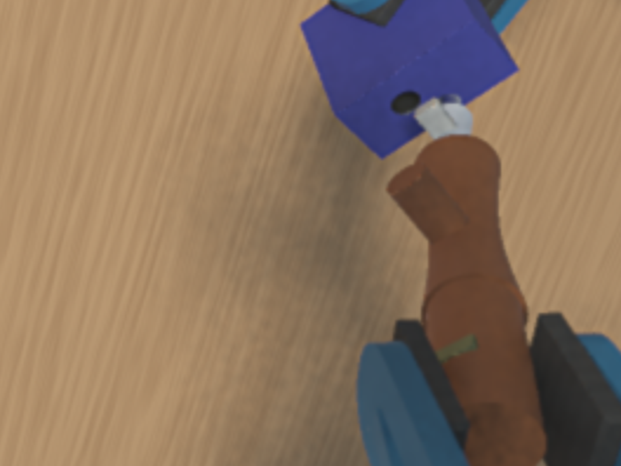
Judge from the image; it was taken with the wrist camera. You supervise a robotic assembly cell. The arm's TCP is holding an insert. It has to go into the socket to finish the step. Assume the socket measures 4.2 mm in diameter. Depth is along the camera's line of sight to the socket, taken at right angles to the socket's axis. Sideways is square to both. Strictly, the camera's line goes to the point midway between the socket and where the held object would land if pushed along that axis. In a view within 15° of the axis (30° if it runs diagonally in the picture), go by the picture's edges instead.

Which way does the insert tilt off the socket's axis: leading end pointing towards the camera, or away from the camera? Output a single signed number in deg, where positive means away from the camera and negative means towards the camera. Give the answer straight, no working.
20
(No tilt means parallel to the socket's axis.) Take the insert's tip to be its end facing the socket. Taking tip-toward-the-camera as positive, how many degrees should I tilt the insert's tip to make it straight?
20 degrees
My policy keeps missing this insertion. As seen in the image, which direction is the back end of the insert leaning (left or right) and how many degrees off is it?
Left, 8 degrees
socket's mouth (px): (405, 102)
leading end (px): (448, 104)
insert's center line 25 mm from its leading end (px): (457, 183)
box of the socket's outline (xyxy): [391, 91, 420, 113]
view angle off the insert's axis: 25 degrees
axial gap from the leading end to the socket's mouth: 1.6 mm
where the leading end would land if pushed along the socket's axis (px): (445, 97)
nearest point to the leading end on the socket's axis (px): (408, 109)
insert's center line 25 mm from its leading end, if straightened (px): (505, 220)
